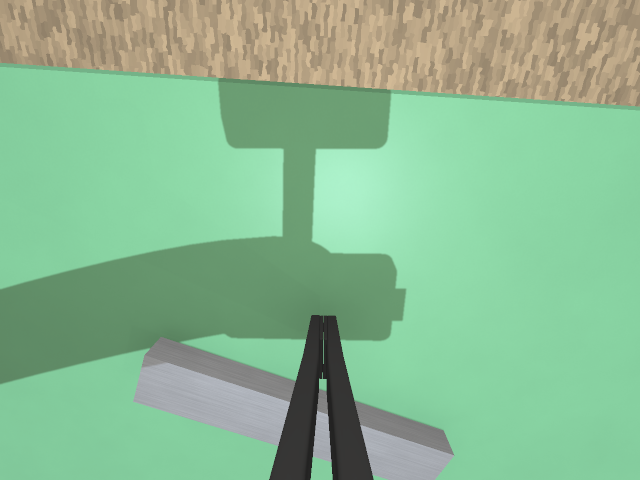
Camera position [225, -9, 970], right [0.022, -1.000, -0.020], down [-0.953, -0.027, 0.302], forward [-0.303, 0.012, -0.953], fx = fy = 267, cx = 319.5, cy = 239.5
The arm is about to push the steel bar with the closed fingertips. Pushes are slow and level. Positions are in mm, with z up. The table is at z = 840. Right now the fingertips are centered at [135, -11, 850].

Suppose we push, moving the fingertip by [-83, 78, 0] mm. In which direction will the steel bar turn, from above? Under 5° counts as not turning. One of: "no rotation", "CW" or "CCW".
CCW

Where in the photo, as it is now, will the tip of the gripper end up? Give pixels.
[194, 442]
